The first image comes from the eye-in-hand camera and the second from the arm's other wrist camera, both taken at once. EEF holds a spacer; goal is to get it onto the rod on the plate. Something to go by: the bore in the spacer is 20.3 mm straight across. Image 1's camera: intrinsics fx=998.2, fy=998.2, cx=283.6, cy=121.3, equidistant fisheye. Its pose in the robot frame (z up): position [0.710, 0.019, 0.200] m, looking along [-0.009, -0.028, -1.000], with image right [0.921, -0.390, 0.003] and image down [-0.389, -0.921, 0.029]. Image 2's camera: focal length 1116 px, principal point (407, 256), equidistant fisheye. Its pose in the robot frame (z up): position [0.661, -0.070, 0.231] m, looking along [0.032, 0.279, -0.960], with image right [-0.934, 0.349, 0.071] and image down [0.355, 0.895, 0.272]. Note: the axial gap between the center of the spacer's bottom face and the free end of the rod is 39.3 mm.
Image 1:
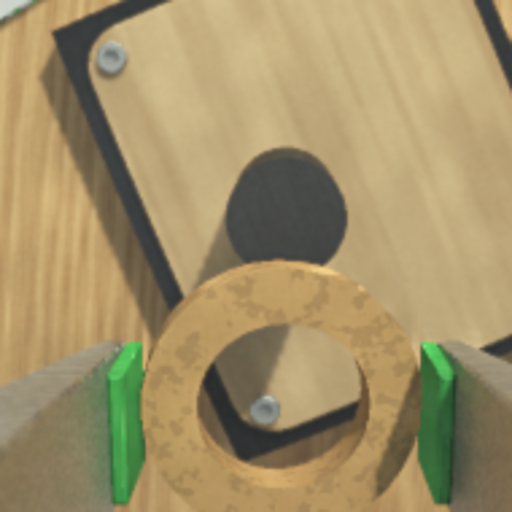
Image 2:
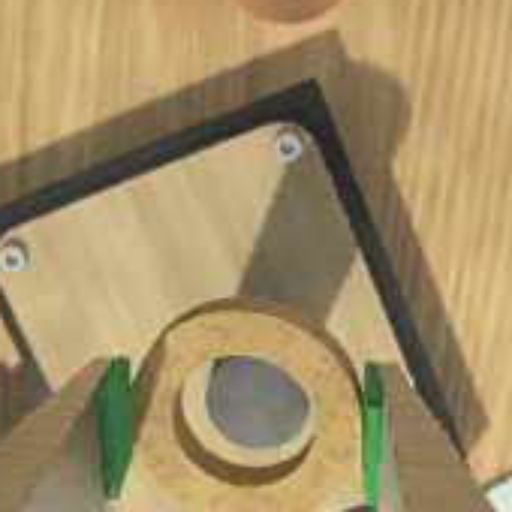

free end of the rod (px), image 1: (286, 218)
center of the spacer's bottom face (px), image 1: (278, 392)
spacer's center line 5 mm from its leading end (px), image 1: (282, 404)
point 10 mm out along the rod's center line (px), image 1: (286, 227)
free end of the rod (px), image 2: (257, 401)
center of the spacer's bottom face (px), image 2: (250, 404)
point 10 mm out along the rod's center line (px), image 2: (254, 424)
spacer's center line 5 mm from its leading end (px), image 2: (244, 418)
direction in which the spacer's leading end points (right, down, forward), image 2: [0.03, -0.28, 0.96]
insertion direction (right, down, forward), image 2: [-0.07, -0.27, 0.96]
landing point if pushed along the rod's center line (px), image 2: (264, 316)
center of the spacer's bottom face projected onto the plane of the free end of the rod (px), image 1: (279, 320)
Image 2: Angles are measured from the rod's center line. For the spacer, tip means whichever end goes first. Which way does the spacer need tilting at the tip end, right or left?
Left
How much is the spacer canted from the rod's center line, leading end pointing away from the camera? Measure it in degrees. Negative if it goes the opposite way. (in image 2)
-1
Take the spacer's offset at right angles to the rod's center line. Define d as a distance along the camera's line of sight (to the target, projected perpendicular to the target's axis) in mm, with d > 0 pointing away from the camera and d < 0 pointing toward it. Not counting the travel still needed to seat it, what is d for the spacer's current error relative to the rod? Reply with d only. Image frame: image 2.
-17
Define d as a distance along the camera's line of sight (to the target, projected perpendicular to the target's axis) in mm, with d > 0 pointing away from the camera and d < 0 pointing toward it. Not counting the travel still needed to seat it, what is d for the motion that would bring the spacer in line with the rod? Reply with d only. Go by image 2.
17
